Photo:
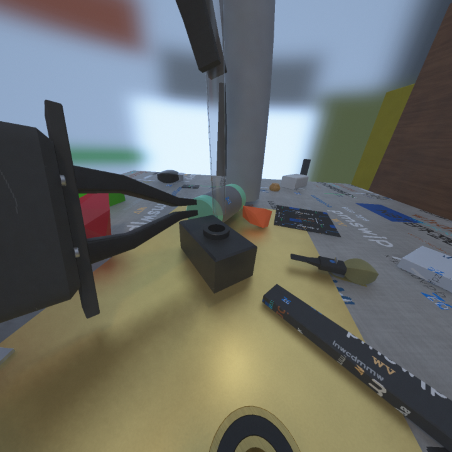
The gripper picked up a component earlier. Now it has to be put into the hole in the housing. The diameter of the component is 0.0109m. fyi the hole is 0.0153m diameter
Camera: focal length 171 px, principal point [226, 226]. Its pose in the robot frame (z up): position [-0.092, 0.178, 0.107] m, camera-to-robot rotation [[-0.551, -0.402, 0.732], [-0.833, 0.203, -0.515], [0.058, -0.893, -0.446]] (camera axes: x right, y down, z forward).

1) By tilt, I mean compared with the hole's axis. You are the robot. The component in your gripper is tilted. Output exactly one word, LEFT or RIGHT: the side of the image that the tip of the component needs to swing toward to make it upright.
LEFT
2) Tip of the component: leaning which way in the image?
Right
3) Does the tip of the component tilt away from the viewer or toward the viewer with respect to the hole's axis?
Away
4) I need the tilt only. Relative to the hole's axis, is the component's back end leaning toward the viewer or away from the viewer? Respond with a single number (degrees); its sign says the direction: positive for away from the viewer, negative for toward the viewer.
-5
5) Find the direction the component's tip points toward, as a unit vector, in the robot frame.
[0.04, -0.10, -0.99]
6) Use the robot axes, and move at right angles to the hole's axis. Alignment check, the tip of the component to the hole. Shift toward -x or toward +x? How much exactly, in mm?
+x, 1.7 mm
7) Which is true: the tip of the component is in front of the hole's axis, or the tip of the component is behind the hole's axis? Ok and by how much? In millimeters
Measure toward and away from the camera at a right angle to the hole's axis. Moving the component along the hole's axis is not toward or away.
In front, 0.9 mm
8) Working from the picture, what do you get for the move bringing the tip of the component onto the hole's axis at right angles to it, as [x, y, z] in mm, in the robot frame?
[1.7, 1.0, 0.0]
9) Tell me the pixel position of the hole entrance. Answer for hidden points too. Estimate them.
[216, 228]
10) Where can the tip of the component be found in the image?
[219, 212]
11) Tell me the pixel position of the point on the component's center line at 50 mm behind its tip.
[217, 147]
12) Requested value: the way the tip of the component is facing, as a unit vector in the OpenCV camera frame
[0.01, 0.85, 0.52]
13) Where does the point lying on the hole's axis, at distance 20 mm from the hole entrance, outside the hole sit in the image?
[217, 206]
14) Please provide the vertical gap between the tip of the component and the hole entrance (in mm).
15.0 mm
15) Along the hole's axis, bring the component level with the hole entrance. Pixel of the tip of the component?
[218, 228]
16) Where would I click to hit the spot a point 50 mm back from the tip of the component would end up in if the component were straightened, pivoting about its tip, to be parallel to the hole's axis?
[222, 147]
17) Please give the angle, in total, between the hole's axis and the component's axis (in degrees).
6 deg
